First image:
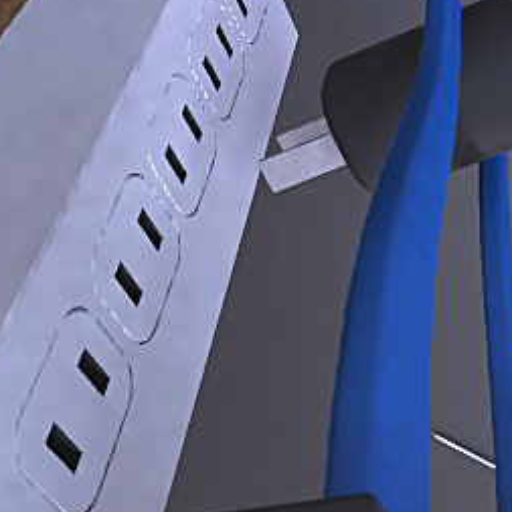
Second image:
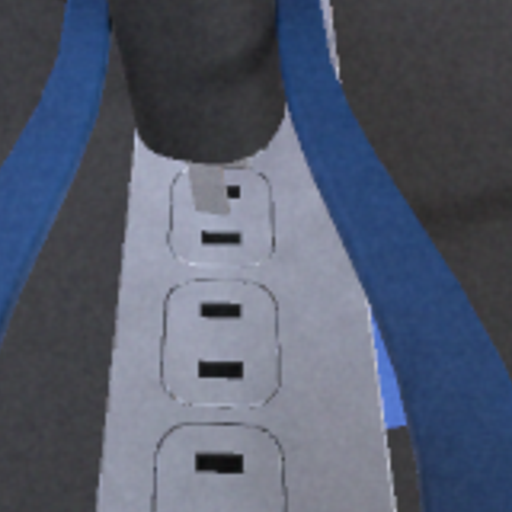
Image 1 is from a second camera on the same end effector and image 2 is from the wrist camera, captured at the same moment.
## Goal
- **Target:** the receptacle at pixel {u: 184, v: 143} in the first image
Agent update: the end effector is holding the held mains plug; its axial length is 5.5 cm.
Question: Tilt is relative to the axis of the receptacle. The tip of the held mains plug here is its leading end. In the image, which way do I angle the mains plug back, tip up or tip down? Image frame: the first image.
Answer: Tip up
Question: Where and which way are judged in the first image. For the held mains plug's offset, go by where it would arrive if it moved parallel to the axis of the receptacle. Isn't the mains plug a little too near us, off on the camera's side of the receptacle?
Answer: Yes
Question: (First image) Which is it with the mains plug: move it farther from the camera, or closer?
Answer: Move it farther from the camera, 9.6 mm.
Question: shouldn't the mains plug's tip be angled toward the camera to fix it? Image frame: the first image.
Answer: yes
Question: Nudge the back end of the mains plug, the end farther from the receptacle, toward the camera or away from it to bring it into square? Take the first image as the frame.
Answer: Away from it
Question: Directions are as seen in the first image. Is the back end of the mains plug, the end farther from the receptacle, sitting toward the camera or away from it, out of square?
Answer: Toward the camera
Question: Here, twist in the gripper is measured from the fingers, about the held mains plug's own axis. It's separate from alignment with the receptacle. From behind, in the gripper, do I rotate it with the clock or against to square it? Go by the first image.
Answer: against
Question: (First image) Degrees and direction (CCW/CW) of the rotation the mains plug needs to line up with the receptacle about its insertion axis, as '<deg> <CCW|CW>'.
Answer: 19 CCW
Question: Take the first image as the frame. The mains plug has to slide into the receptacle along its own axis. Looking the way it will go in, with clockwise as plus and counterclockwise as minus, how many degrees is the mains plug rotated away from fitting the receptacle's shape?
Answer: +19°
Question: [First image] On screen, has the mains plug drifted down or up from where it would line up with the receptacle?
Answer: Down
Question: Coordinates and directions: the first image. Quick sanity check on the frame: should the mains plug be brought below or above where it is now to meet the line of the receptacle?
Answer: Above
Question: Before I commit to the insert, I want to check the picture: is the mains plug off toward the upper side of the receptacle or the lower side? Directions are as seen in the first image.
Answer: It's off toward the lower side in the picture.
